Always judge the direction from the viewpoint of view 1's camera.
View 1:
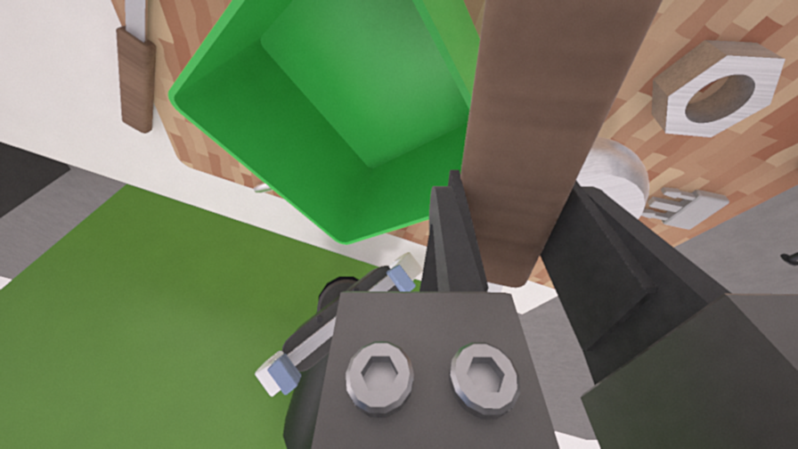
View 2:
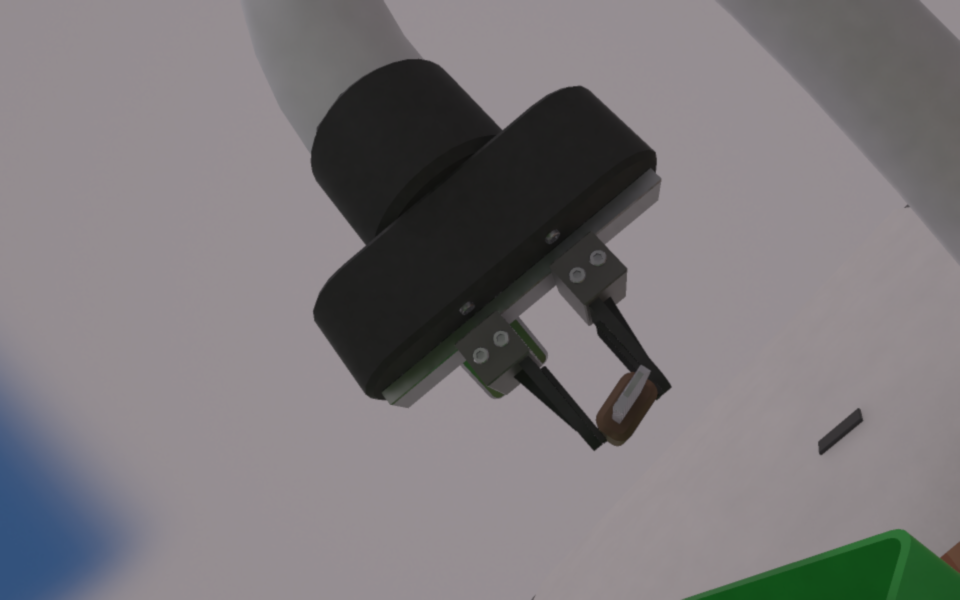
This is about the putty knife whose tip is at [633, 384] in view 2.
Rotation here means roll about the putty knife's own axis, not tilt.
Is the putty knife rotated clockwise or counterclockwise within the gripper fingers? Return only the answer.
Clockwise
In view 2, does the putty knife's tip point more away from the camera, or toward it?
Toward
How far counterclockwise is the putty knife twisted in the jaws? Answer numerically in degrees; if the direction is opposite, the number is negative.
-16
